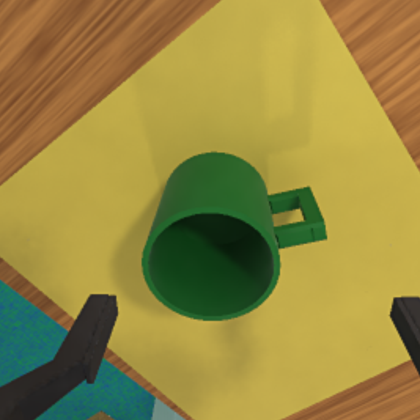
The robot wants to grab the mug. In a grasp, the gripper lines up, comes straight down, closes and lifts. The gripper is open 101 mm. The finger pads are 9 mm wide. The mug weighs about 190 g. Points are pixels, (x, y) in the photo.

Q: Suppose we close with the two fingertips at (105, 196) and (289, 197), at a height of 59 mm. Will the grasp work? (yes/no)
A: no
